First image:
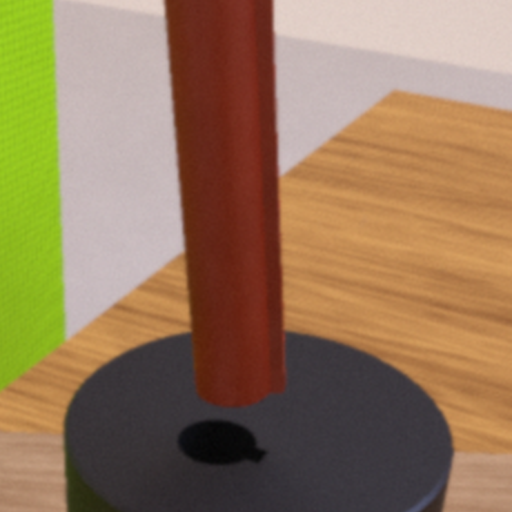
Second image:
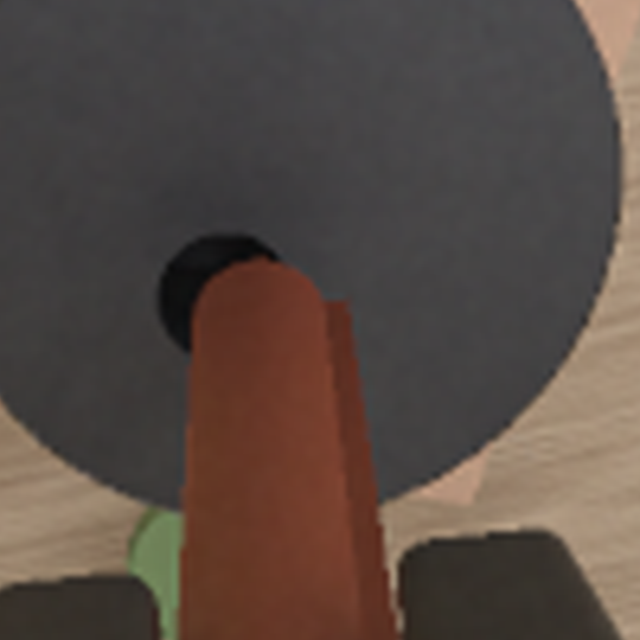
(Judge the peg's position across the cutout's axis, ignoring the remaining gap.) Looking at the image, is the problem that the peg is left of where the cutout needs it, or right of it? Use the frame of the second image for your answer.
It's right of it.
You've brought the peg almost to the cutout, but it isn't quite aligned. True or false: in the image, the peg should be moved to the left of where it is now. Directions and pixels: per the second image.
True
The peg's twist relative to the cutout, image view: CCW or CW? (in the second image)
CCW
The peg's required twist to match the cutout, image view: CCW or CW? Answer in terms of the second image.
CW
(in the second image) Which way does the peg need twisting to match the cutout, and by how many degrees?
Clockwise, 22.0°
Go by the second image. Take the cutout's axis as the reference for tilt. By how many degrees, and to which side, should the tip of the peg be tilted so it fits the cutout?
5.7° to the left
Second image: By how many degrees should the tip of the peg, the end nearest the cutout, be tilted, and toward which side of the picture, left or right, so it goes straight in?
5.7° to the left
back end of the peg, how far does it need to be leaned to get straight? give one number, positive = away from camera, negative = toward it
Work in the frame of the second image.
+2.8°
